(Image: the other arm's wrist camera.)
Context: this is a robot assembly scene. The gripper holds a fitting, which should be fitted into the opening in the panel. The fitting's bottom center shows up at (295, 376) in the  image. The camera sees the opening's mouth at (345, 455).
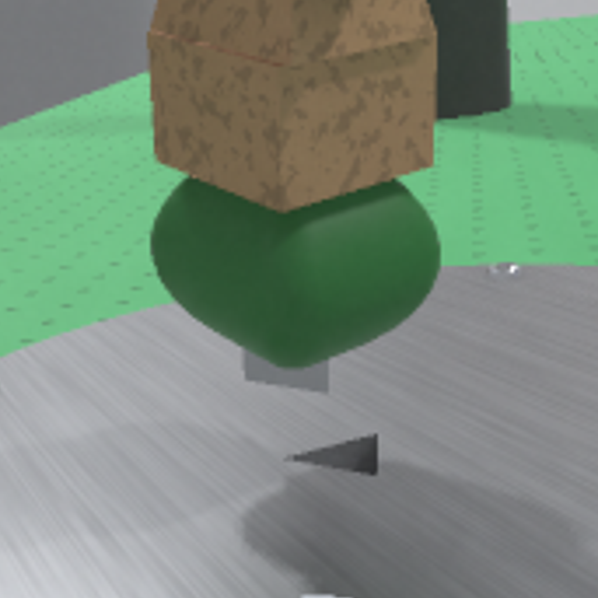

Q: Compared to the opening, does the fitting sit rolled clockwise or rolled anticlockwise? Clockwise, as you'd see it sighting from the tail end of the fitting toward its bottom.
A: anticlockwise
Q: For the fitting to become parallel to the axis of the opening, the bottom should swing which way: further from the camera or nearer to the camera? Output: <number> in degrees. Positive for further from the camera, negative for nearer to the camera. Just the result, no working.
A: -9
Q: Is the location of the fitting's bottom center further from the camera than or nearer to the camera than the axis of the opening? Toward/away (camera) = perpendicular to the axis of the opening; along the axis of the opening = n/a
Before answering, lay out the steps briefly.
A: Bottom at (295, 376), opening at (345, 455)
Gap along the axis ≈ 9.2 mm
Pushed straight in, it lands at (301, 447)
Its miss has a component of 11.3 px further from the camera
Scale that way ≈ 3.15 px/mm
Offset = 11.3 / 3.15 = 3.6 mm
So: further
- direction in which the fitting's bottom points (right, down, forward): [0.04, 0.90, 0.43]
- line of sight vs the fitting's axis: 62°
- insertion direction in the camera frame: [0.10, 0.96, 0.27]
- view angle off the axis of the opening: 68°
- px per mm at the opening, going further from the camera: 3.2
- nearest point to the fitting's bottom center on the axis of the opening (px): (339, 382)
